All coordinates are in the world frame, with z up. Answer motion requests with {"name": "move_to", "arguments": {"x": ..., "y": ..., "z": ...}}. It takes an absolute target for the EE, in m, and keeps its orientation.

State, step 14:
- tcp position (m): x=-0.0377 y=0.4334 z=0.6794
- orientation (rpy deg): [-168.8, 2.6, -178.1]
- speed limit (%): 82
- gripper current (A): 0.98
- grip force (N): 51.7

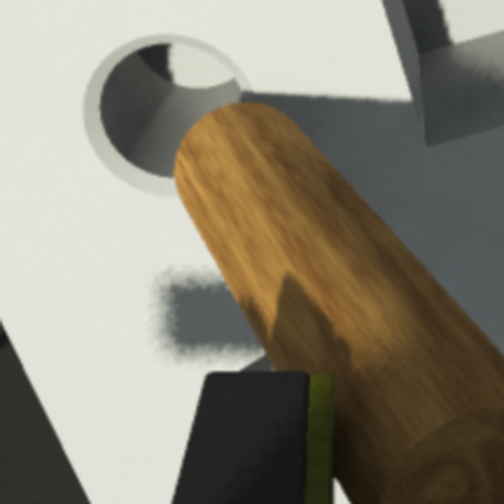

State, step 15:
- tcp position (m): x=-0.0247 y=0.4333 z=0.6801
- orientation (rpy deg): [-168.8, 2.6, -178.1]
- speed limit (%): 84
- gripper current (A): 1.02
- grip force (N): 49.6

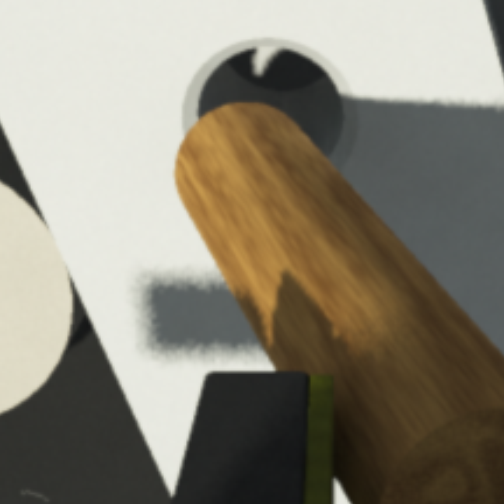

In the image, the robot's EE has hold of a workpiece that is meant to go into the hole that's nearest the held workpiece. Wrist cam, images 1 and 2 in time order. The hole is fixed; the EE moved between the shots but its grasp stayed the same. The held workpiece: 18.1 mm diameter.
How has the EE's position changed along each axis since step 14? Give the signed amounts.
x=0.0130 y=-0.0001 z=0.0007
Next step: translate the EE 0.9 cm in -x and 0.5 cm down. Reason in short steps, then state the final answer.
Now at x=-0.0247 y=0.4333 z=0.6801
Move by x=-0.0090 y=0.0000 z=-0.0050
x: -0.0247 - 0.0090 = -0.0337
y: 0.4333 + 0.0000 = 0.4333
z: 0.6801 - 0.0050 = 0.6751
So: {"name": "move_to", "arguments": {"x": -0.0337, "y": 0.4333, "z": 0.6751}}
